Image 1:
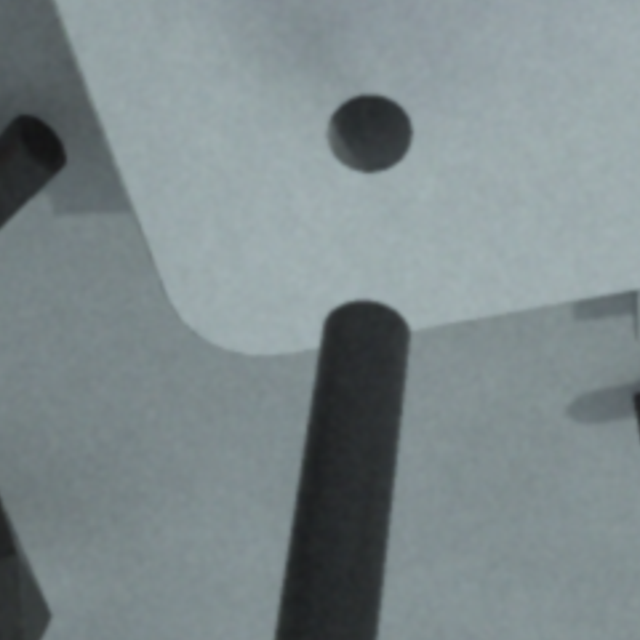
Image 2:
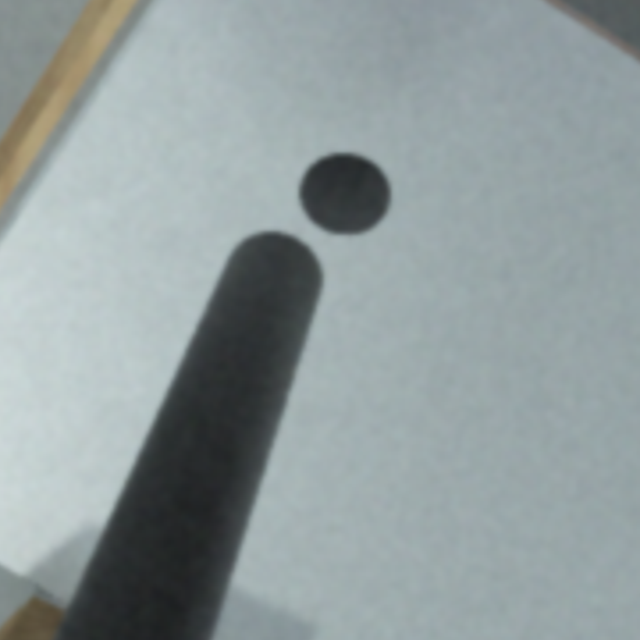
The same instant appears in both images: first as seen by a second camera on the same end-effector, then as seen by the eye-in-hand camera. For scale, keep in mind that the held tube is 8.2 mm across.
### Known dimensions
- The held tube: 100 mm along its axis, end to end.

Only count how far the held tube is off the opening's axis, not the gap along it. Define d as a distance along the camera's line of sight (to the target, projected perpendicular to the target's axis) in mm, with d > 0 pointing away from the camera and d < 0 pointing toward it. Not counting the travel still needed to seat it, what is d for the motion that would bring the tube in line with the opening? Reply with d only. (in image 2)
3
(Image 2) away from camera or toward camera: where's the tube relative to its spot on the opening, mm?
toward camera, 3 mm
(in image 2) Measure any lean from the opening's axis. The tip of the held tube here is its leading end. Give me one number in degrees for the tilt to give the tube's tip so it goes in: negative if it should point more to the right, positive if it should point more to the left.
+2.7°
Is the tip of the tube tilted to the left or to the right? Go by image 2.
The tip is tilted to the right.
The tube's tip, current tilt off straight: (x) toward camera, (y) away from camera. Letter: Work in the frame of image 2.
y
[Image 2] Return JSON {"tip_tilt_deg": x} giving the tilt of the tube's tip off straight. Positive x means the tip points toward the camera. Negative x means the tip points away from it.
{"tip_tilt_deg": -8.0}
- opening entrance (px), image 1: [369, 134]
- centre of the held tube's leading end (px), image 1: [366, 333]
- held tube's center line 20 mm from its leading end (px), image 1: [344, 498]
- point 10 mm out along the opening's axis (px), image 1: [369, 189]
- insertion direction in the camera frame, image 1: [0.03, -0.75, 0.66]
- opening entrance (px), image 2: [344, 194]
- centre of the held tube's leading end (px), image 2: [273, 278]
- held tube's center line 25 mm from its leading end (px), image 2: [227, 397]
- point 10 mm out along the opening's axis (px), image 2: [336, 243]
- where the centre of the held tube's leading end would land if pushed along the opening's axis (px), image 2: [302, 151]
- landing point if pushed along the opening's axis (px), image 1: [368, 186]
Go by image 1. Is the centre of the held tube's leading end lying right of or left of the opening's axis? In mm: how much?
0 mm
